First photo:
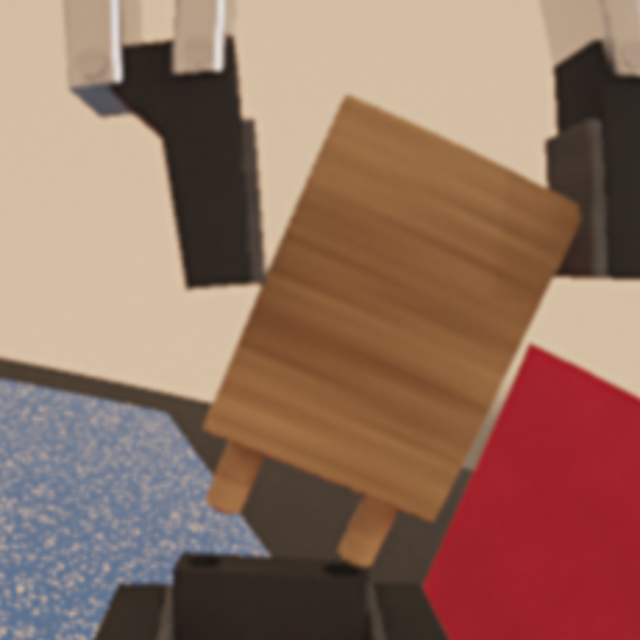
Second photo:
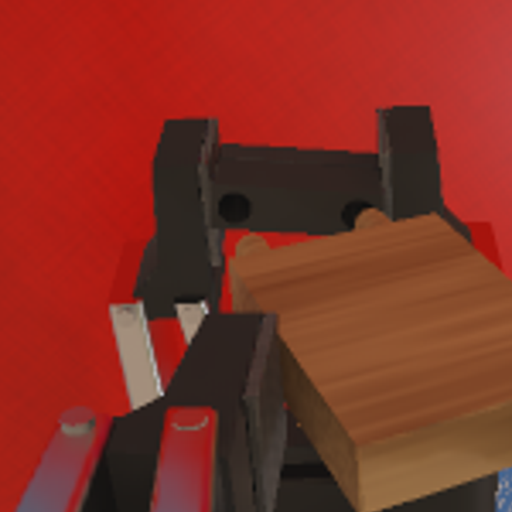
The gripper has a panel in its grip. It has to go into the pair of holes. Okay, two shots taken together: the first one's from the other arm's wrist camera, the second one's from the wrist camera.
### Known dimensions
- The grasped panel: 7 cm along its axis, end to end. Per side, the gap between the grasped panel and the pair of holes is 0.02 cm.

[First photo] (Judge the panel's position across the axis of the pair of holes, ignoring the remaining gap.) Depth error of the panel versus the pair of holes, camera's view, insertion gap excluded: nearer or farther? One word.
nearer

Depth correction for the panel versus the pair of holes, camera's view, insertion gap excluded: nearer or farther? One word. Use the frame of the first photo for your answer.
farther

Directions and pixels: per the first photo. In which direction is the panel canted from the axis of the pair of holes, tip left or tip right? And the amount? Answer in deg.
left, 21 degrees

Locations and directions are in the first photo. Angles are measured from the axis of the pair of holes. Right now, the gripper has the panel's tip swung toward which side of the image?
Left

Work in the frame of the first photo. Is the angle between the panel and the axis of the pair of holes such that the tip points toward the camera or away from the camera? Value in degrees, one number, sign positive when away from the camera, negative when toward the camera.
2

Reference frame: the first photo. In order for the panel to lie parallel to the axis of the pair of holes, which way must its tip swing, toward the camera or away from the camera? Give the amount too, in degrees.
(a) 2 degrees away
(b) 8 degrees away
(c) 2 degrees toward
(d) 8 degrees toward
c

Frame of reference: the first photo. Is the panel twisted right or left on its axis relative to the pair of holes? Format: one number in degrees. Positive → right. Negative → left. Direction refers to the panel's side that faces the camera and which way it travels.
7

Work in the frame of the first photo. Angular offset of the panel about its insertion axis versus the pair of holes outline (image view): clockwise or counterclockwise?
counterclockwise
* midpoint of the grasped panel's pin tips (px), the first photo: (288,533)
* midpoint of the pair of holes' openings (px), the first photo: (272,565)
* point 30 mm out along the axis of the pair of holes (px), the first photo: (275,396)
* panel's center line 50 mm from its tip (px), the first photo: (411,262)
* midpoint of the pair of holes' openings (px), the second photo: (296,211)
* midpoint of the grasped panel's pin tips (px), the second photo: (309,234)
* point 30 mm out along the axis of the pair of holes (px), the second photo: (293,282)
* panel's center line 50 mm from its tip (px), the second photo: (426,370)
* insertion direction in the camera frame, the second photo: [-0.09, -0.49, 0.87]
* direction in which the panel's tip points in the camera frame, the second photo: [-0.45, -0.47, 0.76]
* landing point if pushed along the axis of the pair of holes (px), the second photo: (310,220)
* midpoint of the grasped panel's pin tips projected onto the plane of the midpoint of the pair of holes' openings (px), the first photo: (287,569)

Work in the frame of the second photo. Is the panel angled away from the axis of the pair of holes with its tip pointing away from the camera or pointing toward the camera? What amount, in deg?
toward, 1 degree

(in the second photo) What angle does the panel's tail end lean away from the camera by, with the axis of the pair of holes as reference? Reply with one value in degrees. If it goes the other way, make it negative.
1

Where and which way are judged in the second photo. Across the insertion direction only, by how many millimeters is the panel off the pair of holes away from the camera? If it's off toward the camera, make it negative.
+1.8 mm

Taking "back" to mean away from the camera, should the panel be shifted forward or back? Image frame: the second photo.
forward
